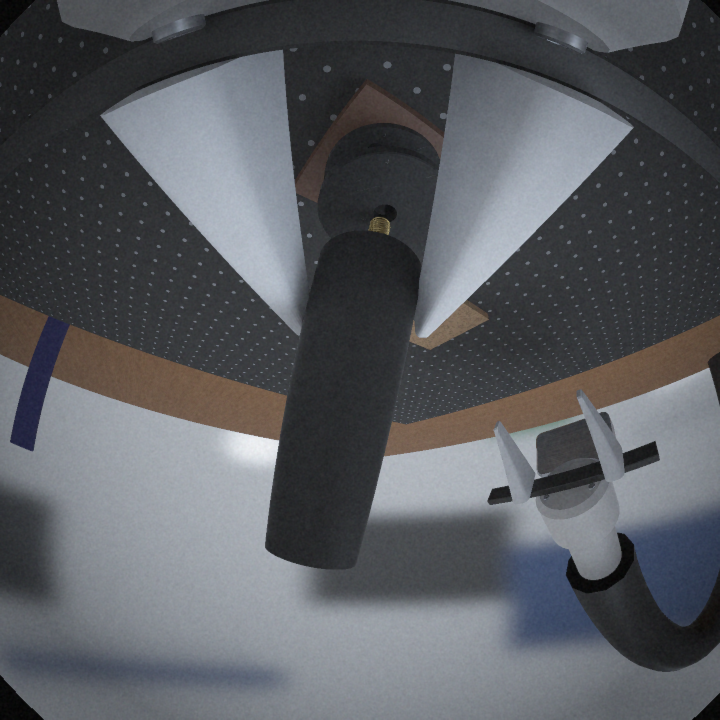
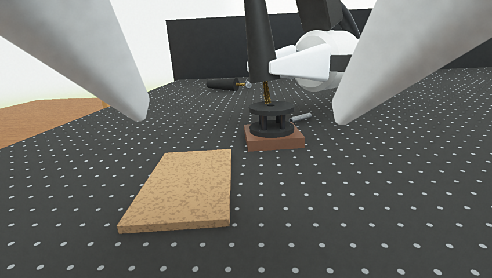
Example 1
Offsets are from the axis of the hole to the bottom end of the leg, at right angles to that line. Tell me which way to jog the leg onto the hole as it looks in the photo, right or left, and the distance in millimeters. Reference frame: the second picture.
Right, 2.5 millimeters

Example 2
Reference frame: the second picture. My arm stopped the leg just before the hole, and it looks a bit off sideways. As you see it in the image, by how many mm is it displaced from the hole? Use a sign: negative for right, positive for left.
+2.5 mm

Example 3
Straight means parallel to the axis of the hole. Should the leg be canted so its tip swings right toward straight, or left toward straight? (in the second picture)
Left

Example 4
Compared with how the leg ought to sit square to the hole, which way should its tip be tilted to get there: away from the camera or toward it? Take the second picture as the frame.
Away from the camera

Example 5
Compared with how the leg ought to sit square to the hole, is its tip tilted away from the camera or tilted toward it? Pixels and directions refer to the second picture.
Toward it

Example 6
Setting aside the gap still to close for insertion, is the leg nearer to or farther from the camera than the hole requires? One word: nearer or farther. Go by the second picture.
nearer

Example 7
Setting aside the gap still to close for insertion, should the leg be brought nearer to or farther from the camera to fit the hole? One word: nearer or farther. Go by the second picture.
farther
